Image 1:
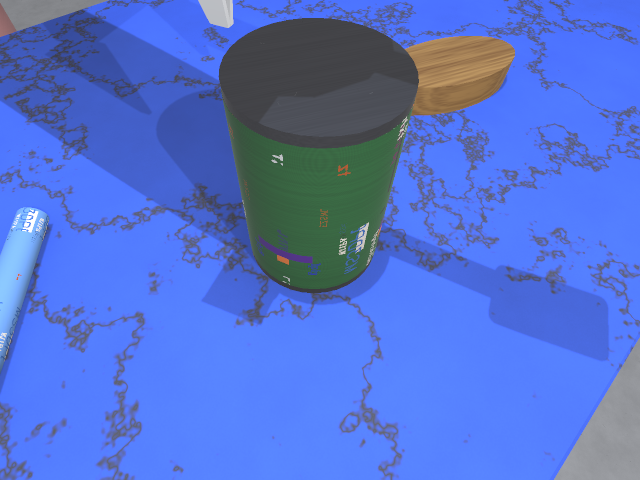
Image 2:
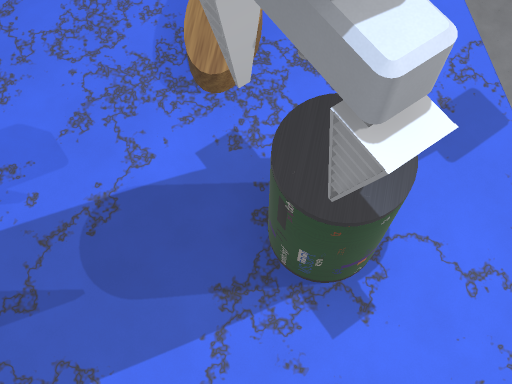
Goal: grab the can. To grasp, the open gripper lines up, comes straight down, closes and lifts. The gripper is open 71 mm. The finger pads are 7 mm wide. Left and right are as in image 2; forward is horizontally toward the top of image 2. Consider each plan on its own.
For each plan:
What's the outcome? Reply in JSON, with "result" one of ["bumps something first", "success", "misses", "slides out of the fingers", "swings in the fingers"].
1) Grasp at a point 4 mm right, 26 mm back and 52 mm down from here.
{"result": "slides out of the fingers"}
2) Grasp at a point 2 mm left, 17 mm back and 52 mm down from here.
{"result": "slides out of the fingers"}
